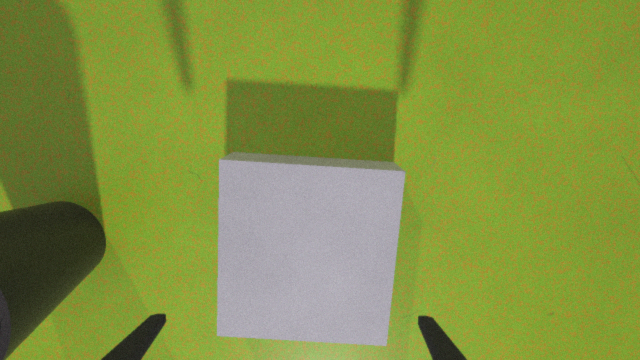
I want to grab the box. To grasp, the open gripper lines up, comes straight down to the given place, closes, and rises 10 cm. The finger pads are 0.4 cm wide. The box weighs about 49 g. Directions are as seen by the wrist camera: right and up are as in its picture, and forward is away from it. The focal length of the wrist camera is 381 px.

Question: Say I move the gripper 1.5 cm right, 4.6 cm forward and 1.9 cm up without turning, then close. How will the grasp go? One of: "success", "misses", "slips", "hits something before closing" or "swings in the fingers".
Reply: hits something before closing

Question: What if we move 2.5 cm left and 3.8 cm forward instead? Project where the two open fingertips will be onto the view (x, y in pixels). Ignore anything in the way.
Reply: (146, 288) and (343, 289)
